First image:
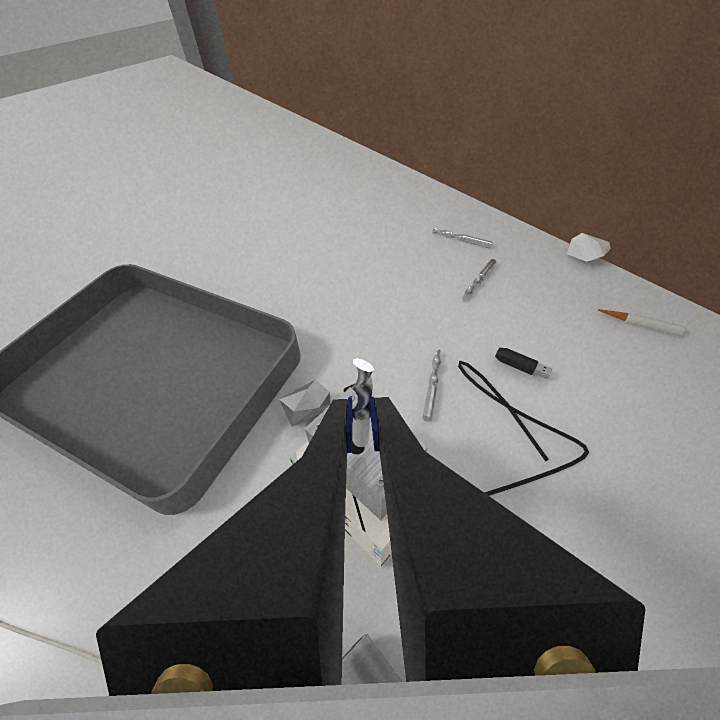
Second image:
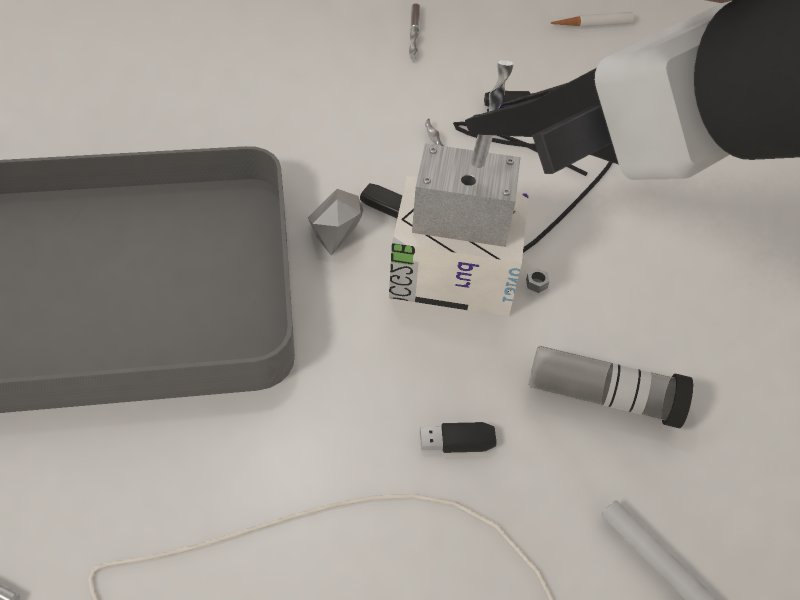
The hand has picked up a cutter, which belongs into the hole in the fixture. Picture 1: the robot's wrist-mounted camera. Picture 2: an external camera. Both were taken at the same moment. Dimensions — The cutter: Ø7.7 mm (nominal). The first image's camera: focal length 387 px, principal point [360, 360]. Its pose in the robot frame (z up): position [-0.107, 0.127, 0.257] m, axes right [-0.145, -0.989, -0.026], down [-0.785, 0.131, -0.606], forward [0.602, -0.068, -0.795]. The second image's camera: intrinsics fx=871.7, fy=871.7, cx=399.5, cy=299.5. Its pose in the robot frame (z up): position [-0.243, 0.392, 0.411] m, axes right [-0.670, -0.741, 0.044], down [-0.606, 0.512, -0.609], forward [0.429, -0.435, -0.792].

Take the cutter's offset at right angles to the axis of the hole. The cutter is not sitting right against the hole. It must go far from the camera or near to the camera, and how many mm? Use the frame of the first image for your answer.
Far from the camera, by 2.7 mm.

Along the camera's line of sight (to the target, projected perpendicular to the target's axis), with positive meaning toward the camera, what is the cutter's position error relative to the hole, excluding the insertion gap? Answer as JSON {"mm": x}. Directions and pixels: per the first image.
{"mm": 2.7}

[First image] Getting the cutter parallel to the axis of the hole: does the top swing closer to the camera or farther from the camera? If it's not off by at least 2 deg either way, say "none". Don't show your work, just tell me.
farther

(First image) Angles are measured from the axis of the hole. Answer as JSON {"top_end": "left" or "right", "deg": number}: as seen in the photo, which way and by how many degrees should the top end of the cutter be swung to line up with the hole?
{"top_end": "left", "deg": 2}

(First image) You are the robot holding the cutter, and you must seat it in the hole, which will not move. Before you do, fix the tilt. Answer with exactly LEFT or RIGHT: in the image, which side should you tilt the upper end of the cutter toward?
LEFT

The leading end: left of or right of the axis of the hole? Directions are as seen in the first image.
right

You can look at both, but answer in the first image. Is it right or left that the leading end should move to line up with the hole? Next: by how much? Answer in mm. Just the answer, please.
left, 2.1 mm
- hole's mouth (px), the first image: [356, 446]
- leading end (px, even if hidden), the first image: [360, 439]
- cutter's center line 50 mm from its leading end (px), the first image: [362, 391]
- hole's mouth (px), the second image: [468, 180]
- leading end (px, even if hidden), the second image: [477, 163]
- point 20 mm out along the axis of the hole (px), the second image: [472, 153]
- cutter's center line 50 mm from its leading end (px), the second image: [497, 93]
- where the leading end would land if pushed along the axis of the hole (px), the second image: [474, 181]
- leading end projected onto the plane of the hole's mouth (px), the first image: [361, 451]
